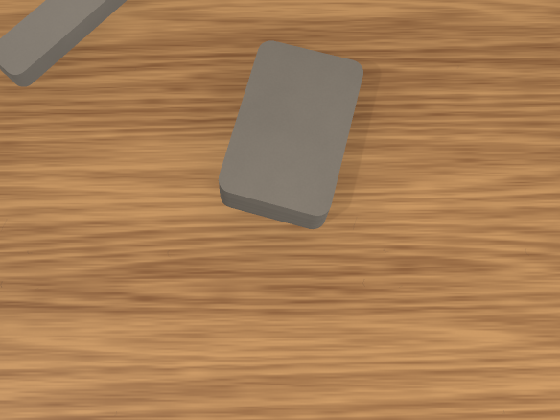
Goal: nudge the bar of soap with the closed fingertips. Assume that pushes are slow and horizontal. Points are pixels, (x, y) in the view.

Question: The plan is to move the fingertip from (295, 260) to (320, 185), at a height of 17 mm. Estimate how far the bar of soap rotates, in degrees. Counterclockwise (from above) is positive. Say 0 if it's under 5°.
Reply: 16

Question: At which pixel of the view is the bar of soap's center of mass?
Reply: (291, 133)

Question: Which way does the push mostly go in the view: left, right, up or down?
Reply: up
